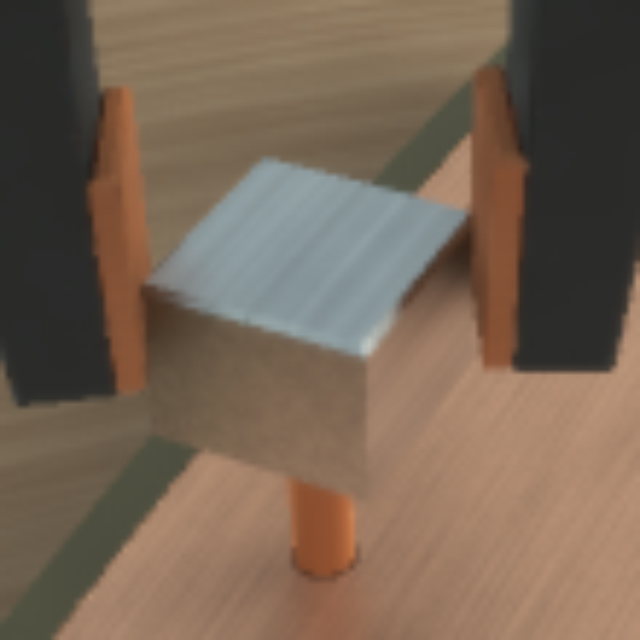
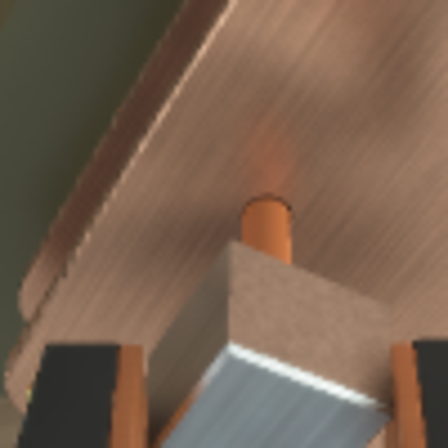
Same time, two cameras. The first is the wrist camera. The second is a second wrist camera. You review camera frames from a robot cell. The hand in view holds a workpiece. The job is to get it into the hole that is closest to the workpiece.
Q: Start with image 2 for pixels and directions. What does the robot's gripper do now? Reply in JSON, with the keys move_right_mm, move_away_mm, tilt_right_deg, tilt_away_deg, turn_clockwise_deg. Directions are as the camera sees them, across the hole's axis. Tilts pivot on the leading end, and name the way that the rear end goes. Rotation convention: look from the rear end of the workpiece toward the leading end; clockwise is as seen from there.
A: {"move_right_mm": 0.1, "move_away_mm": 0.0, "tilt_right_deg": 0, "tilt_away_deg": 0, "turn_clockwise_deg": 0}
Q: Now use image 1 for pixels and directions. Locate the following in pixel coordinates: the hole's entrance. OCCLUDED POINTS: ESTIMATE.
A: (324, 554)
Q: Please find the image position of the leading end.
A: (323, 553)
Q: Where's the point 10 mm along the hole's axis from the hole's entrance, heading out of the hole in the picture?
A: (319, 457)
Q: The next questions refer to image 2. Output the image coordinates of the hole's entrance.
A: (266, 216)
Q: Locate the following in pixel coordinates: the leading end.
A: (266, 217)
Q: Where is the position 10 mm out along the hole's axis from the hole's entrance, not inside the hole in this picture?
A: (267, 285)
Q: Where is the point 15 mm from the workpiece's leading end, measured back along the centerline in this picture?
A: (266, 325)
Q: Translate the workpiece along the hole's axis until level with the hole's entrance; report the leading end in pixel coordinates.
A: (266, 216)
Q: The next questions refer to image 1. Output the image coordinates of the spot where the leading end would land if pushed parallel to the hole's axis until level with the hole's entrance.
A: (323, 554)
